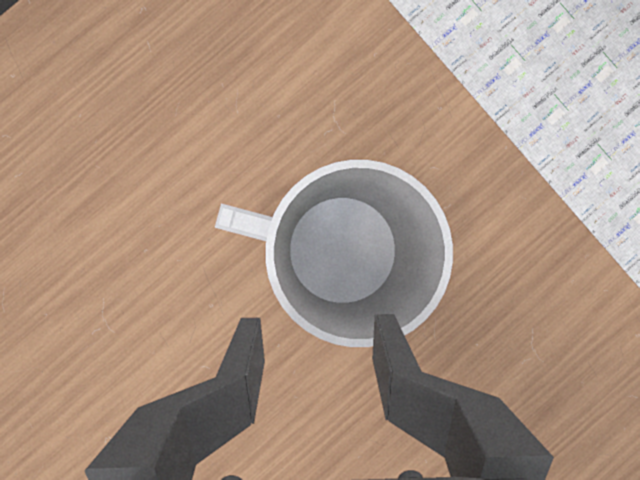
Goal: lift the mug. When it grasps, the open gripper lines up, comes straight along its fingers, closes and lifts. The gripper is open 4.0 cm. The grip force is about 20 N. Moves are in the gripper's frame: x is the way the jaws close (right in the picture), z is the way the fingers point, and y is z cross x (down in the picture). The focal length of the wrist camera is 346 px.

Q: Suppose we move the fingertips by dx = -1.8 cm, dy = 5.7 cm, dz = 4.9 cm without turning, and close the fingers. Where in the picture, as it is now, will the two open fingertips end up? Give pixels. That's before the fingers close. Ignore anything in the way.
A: [250, 363] and [321, 361]

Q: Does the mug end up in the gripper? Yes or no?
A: No
